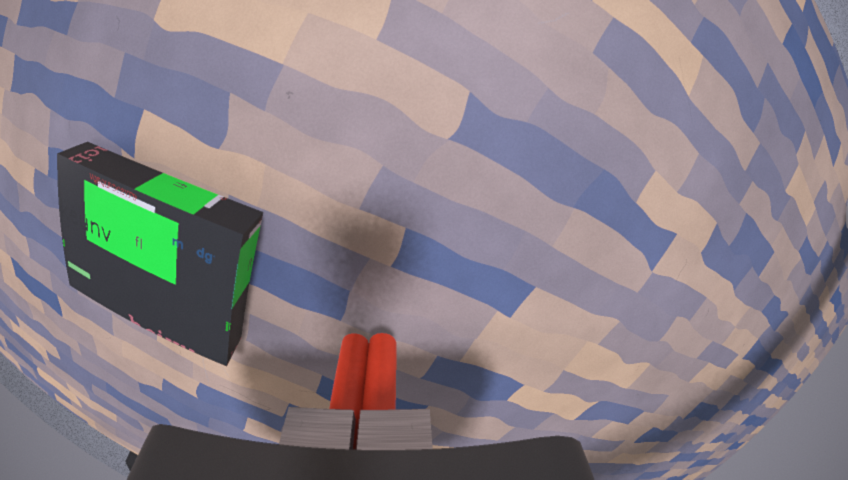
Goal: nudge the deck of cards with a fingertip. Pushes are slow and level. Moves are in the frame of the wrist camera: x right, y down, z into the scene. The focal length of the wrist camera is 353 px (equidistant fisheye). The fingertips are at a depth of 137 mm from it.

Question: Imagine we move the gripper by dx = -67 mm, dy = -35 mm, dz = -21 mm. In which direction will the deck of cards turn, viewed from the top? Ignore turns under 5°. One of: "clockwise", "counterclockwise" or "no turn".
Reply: counterclockwise

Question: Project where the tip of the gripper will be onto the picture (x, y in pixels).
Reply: [195, 257]

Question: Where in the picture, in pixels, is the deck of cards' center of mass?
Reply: [144, 254]

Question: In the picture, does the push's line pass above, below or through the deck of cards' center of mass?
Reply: Above it
